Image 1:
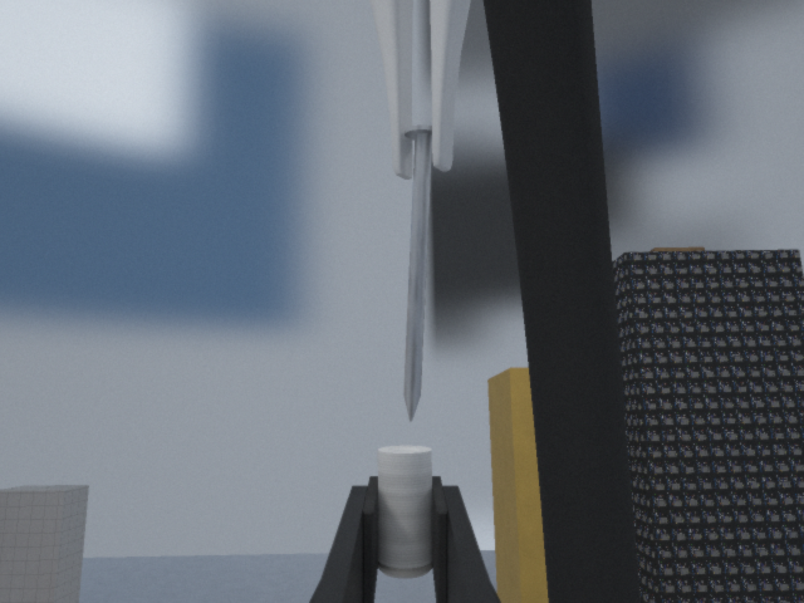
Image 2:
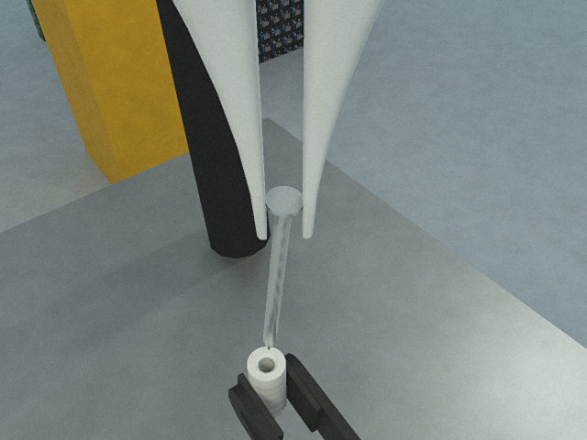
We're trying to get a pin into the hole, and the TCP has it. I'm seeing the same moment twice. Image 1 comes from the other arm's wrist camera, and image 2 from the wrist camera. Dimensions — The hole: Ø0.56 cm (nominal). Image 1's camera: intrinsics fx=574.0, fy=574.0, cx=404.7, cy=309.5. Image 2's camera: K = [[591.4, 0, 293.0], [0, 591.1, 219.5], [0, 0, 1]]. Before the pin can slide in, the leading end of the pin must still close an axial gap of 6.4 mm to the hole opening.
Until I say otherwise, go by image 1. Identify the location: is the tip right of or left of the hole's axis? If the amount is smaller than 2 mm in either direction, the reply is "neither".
neither
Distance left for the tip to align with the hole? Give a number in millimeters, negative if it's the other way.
+1
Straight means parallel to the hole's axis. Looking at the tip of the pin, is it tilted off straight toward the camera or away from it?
Away
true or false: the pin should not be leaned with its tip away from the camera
true
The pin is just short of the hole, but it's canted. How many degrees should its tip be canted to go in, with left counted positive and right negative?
-3°
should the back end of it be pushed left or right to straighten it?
left
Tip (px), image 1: (410, 421)
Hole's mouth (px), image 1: (404, 449)
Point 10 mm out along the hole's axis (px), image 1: (404, 406)
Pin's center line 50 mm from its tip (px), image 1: (420, 209)
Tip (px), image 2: (268, 349)
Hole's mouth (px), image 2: (266, 363)
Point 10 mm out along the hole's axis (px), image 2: (265, 346)
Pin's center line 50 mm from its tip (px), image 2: (279, 250)
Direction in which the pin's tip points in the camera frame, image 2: [-0.09, 0.67, 0.74]
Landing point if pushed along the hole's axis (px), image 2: (269, 359)
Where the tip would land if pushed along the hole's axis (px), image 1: (411, 448)
